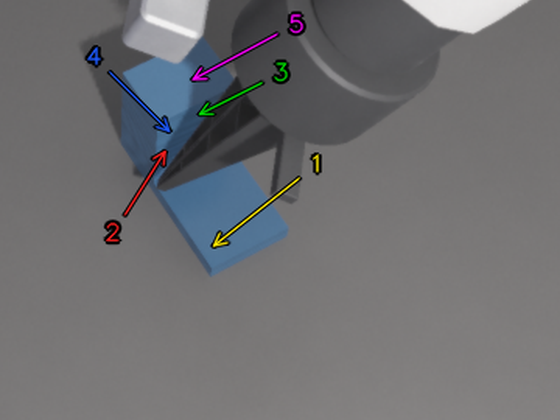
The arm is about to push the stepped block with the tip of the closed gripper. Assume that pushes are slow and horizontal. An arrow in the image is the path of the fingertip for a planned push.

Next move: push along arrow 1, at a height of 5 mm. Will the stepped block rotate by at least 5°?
Yes

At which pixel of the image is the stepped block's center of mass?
[185, 133]
